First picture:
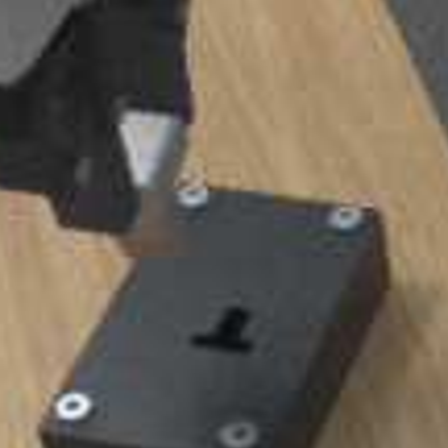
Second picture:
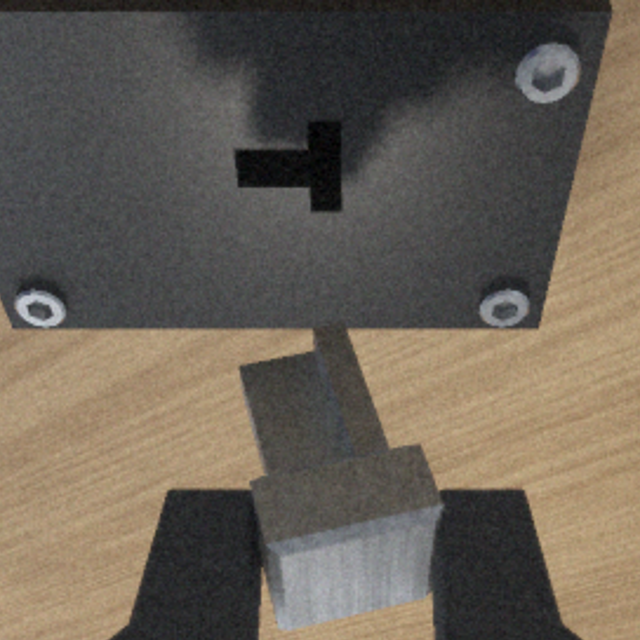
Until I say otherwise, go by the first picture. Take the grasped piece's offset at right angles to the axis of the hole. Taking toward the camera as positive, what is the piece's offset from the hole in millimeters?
-3.7 mm

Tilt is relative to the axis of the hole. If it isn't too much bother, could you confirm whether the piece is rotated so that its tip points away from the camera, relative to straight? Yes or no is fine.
Yes

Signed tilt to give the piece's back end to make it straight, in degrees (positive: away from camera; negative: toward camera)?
+13.2°

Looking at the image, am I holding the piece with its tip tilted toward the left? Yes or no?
No

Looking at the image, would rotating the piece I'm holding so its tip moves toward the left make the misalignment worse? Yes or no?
No

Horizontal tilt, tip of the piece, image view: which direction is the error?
Right

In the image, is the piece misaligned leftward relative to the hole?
Yes

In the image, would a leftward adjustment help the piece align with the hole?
No

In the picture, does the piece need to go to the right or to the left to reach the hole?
It needs to go to the right.
